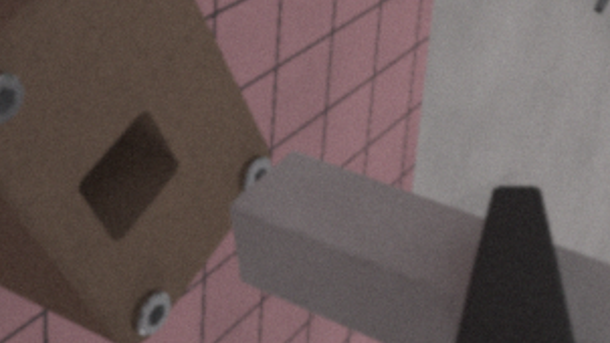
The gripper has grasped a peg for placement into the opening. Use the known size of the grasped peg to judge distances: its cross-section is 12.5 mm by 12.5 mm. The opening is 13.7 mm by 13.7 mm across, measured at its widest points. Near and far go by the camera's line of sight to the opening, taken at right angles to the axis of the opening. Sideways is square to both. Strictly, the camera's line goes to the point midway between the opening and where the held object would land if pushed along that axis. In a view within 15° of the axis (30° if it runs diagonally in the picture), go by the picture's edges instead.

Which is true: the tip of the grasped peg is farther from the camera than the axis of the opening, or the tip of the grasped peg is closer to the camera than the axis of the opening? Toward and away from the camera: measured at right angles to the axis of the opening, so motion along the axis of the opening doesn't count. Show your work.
Tip at (264, 213), opening at (131, 175)
Gap along the axis ≈ 23.6 mm
Pushed straight in, it lands at (127, 159)
Its miss has a component of 10.5 px closer to the camera
Scale that way ≈ 4.85 px/mm
Offset = 10.5 / 4.85 = 2.2 mm
Answer: Closer

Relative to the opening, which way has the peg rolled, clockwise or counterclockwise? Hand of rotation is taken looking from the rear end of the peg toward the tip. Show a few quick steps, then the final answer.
Across its tip, its midline runs from (234, 240) to (292, 188)
Matched to the opening, that would run from (237, 249) to (290, 178)
So it's rolled about 18° clockwise
Answer: Clockwise
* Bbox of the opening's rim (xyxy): [75, 106, 181, 245]
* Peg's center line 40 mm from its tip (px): (548, 325)
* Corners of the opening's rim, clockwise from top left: (146, 106), (181, 166), (116, 245), (75, 186)
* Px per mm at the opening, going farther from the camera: 4.8
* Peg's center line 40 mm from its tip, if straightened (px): (548, 325)
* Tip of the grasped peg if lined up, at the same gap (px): (267, 230)
